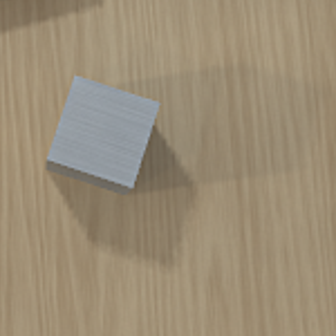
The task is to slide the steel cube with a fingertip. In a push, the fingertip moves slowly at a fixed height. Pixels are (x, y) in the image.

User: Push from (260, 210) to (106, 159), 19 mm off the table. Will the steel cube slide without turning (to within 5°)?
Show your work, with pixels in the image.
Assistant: In the image, it goes mostly left.
The center of mass is at (100, 137).
The push's line passes below the center of mass.
Pushing left, below the center of mass, turns it clockwise.
Answer: No
